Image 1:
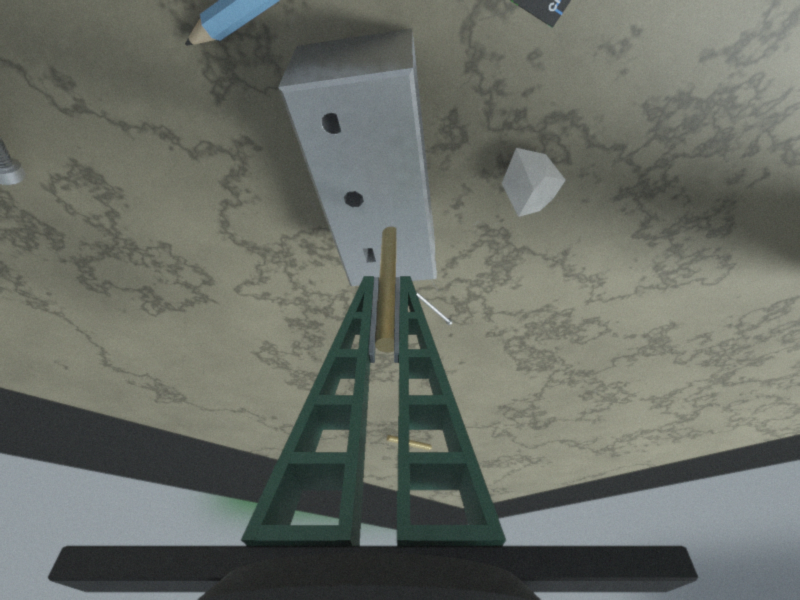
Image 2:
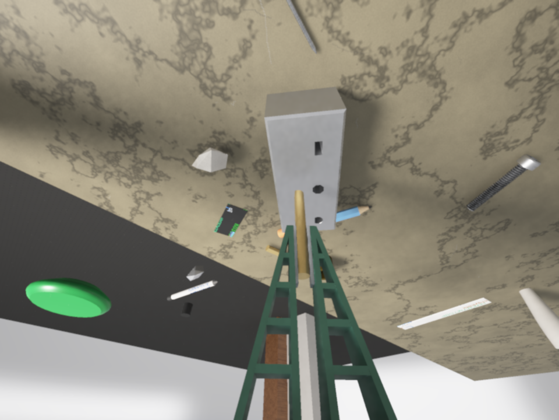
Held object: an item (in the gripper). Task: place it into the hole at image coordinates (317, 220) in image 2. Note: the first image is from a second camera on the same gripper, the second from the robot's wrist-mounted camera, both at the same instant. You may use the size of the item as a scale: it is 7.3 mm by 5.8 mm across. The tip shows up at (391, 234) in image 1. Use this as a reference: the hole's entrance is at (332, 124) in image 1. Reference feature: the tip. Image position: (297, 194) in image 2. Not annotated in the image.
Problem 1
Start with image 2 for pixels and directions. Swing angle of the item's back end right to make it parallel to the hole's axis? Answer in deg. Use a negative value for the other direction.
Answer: 1
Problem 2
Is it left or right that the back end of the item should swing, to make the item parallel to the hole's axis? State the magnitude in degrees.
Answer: 1° right
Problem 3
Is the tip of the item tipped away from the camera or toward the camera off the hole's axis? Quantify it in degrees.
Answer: 4° toward
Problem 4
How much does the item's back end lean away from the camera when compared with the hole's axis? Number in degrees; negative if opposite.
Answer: 4
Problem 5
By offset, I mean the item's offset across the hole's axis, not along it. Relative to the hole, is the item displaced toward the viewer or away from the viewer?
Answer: Toward the viewer
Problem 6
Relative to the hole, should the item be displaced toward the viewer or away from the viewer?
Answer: Away from the viewer
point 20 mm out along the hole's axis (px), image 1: (325, 156)
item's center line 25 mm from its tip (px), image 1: (389, 278)
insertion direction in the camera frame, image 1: [0.01, -0.77, 0.63]
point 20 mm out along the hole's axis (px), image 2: (320, 241)
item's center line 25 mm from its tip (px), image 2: (299, 226)
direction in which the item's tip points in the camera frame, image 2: [0.01, -0.76, 0.65]
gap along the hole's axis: 13.1 mm
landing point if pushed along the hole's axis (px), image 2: (296, 181)
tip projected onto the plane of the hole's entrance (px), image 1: (392, 212)
